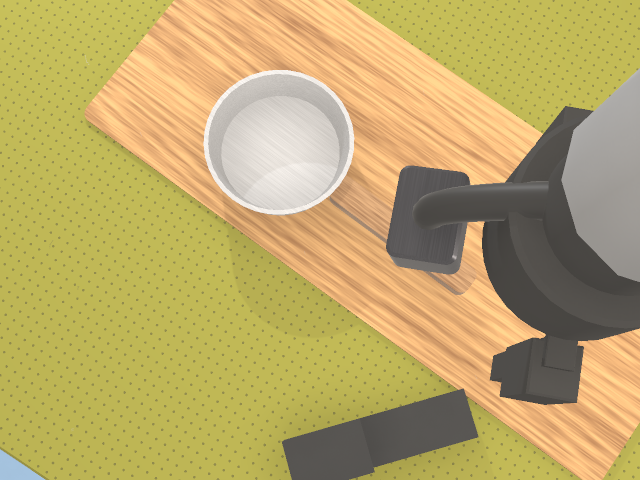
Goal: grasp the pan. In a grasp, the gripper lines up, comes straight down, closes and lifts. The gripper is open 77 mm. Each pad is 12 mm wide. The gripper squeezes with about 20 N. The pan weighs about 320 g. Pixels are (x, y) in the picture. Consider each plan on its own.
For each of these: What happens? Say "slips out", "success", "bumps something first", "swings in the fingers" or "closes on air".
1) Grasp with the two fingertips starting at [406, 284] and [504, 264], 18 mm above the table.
swings in the fingers
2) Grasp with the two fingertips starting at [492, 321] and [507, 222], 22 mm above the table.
closes on air
